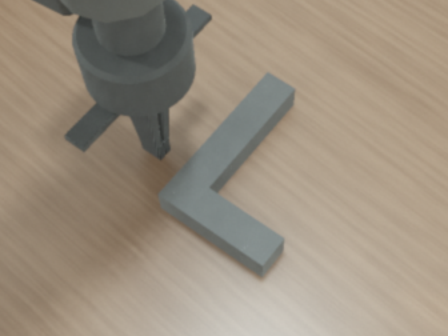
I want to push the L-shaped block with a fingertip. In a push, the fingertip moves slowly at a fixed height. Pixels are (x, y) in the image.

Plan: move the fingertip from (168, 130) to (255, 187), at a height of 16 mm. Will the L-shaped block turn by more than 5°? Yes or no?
No
